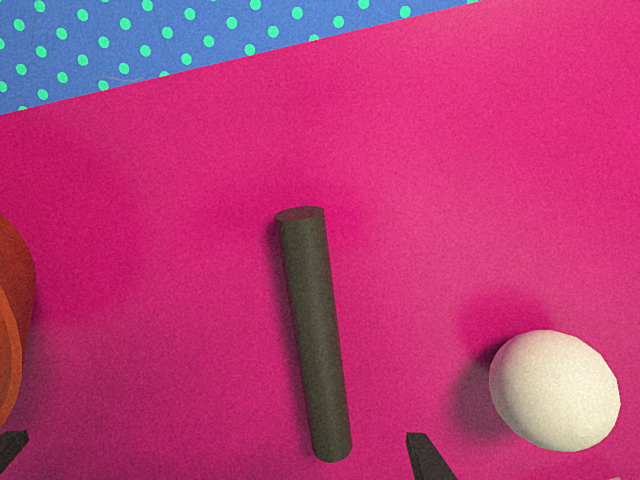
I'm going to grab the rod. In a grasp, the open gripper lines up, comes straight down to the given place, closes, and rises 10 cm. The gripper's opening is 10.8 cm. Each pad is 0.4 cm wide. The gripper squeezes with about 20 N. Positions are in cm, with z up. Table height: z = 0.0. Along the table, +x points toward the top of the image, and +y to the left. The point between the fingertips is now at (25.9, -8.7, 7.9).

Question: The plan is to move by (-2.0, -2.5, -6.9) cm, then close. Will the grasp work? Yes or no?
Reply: Yes

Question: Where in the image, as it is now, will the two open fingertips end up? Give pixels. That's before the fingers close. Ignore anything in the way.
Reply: (193, 350) and (427, 351)
